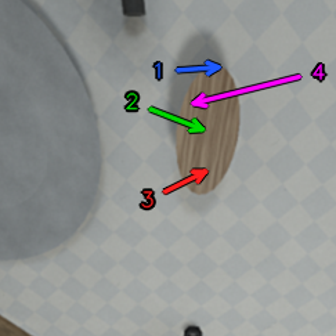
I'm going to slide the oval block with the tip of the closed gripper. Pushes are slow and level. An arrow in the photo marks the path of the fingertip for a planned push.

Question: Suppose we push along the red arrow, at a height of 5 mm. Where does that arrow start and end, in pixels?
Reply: From (165, 191) to (205, 171)

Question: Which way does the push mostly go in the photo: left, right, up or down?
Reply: right

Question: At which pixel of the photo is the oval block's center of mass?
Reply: (207, 132)

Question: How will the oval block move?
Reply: It slides, and turns counterclockwise by about 25° (seen from above).
